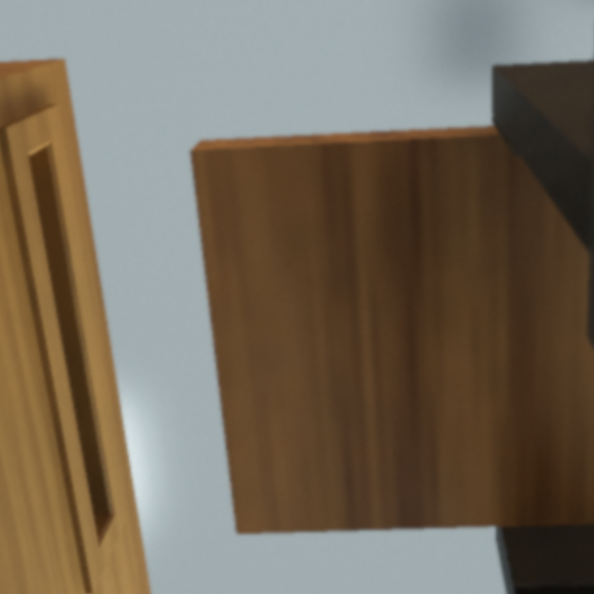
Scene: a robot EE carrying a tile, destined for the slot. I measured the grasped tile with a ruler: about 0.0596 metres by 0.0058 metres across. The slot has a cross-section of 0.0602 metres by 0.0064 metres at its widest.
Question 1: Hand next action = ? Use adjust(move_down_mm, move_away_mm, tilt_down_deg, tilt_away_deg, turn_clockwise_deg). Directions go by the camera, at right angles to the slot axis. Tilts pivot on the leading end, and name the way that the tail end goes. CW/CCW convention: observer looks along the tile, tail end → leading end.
adjust(0.1, -0.2, 0, 0, 0)
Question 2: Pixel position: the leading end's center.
[218, 347]
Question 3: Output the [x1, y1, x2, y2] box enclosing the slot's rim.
[30, 145, 113, 542]
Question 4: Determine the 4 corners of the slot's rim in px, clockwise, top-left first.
[30, 156], [50, 145], [113, 513], [99, 542]
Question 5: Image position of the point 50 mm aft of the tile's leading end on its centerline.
[570, 333]
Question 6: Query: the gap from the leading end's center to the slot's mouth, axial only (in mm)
20.7 mm
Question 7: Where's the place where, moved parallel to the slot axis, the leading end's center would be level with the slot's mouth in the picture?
[76, 352]
